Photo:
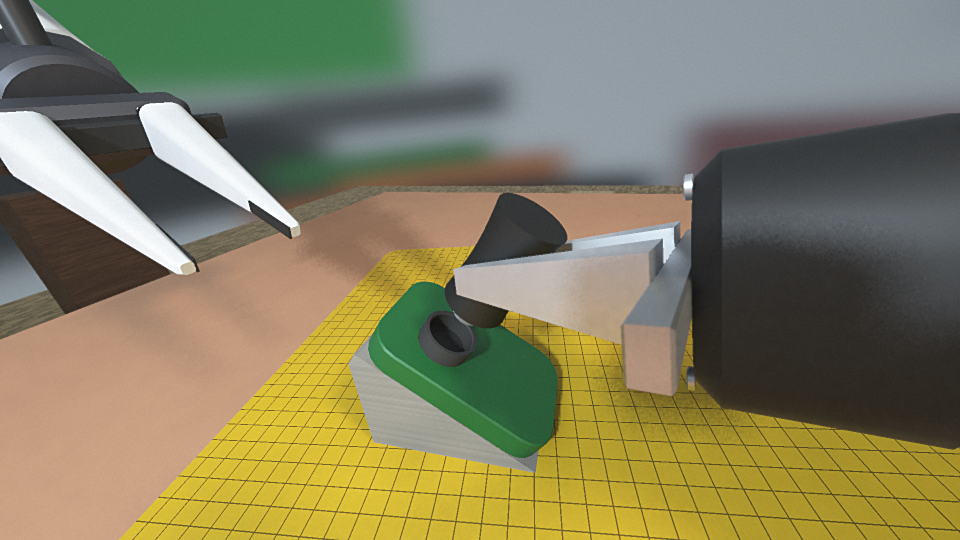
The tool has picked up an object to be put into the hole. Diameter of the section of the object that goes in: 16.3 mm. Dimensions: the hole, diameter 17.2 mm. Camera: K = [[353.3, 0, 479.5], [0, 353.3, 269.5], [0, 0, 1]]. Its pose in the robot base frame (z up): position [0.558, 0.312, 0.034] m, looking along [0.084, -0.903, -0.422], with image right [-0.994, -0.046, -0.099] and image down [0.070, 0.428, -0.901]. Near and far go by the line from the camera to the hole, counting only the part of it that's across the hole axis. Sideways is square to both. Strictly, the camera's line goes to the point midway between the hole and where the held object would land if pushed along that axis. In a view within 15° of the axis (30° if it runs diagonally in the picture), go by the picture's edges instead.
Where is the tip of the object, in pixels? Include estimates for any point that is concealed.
(466, 314)
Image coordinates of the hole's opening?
(452, 331)
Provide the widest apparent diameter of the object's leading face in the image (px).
29 px
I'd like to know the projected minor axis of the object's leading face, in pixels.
19 px
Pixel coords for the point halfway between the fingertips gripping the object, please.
(484, 269)
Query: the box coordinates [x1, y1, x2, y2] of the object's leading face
[453, 303, 479, 325]
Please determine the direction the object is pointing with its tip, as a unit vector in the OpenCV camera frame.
[-0.46, 0.70, 0.54]
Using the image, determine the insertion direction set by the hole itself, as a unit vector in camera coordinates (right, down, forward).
[-0.48, 0.71, 0.51]
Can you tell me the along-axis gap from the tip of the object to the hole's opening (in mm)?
8.1 mm
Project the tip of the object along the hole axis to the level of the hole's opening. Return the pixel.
(456, 328)
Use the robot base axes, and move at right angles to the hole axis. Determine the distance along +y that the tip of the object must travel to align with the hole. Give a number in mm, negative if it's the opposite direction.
2.8
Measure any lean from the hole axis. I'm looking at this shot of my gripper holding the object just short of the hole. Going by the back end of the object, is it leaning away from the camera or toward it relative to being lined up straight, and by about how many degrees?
Toward the camera, 2°
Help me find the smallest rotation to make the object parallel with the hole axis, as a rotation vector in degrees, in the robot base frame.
[2, -1, 1]
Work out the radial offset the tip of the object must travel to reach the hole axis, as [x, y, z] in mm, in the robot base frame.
[1.3, 2.8, 0.5]
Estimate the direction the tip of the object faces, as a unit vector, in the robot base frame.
[0.55, -0.17, -0.82]
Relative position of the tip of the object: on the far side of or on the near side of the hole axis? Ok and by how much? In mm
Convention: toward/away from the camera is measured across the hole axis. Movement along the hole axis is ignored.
far side, 3.1 mm
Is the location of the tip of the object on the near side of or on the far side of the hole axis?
far side
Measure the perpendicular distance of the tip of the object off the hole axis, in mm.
3.2 mm
